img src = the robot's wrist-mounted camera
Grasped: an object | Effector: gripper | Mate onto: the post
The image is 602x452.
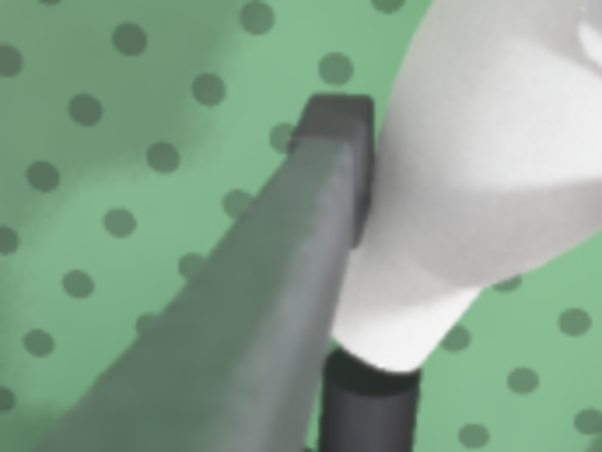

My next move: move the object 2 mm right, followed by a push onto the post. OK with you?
No. Swing the object's tail end 29 degrees left and 3 degrees to the far side, pivoting on its leading end. Then make that move, and push it straight on.
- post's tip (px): (372, 368)
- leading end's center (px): (365, 319)
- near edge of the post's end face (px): (370, 397)
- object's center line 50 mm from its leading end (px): (582, 43)
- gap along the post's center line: 8 mm
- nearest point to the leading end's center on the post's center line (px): (376, 320)
